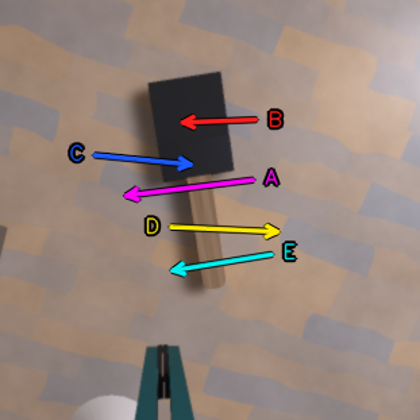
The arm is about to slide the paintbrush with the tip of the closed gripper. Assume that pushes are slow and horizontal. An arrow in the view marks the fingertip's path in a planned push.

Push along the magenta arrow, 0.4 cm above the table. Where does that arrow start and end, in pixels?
From [252, 179] to [126, 195]

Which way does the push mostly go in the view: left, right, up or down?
left

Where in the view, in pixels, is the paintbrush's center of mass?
[196, 166]

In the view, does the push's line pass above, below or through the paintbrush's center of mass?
Below it

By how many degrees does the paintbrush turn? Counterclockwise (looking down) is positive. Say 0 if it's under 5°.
-50
